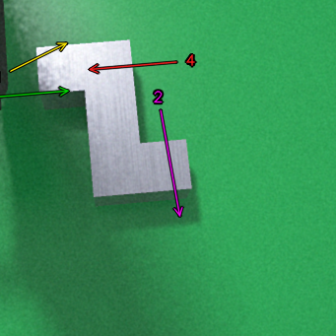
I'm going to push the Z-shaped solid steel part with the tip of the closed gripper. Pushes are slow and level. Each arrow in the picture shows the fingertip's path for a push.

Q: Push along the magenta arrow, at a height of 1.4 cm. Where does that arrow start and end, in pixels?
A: From (160, 110) to (179, 215)

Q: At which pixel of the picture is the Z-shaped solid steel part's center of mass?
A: (112, 123)

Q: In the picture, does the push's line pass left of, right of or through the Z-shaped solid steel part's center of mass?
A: Right of it

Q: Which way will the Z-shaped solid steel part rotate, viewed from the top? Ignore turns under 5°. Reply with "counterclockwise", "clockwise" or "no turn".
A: clockwise
